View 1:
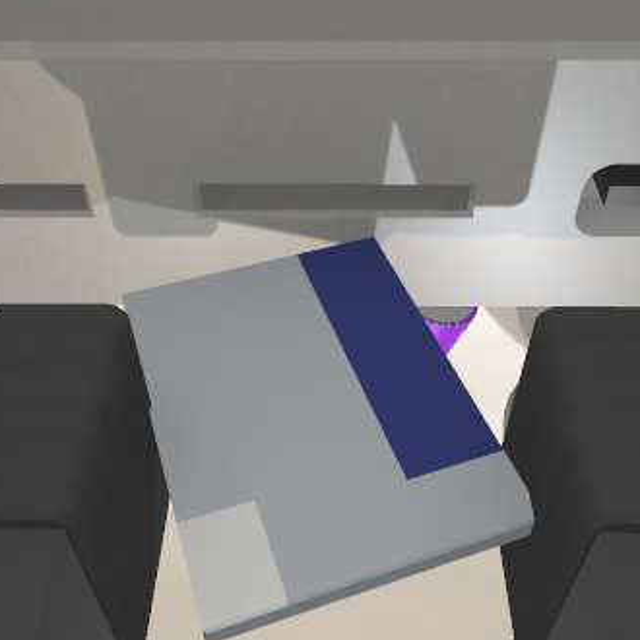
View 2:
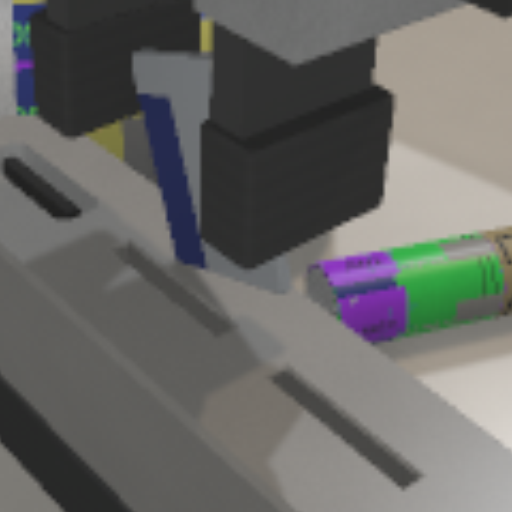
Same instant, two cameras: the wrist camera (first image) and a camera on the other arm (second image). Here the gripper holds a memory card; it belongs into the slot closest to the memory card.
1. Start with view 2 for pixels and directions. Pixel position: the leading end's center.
[232, 275]

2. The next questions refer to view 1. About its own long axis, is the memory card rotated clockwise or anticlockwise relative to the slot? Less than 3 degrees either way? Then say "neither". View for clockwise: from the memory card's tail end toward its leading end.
neither

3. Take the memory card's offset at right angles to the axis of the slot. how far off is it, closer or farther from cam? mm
farther, 5.6 mm

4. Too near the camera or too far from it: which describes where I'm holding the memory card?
Too far from it.

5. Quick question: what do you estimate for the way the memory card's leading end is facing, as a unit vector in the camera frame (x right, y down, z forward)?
[-0.33, -0.67, 0.66]

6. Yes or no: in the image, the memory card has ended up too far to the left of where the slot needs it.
Yes

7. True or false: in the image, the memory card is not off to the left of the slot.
False

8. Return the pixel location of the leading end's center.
[252, 271]

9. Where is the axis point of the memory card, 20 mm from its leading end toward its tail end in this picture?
[323, 439]

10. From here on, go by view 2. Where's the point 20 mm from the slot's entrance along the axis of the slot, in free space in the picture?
[169, 168]

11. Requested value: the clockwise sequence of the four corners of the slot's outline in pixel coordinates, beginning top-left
[112, 248], [128, 240], [234, 325], [217, 334]

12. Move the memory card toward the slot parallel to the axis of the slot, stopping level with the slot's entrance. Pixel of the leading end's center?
[231, 297]

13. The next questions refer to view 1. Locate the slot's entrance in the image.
[334, 201]

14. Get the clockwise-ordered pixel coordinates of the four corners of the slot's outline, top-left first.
[197, 187], [471, 188], [467, 214], [201, 213]

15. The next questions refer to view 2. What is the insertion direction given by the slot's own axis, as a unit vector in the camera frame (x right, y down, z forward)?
[0.00, 0.74, 0.68]

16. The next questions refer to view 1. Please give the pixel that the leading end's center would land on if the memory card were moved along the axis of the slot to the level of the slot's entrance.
[255, 242]

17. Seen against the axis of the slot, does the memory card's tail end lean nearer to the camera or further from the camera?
Nearer

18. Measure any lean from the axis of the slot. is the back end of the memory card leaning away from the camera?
no

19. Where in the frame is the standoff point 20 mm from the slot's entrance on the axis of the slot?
[333, 366]

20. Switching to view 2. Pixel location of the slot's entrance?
[170, 285]

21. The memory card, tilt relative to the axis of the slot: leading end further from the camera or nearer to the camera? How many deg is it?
16 degrees nearer

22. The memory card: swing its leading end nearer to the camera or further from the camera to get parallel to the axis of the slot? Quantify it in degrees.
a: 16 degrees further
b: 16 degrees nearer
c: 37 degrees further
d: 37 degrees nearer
a

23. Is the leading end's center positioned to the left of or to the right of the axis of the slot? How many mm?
8.7 mm right
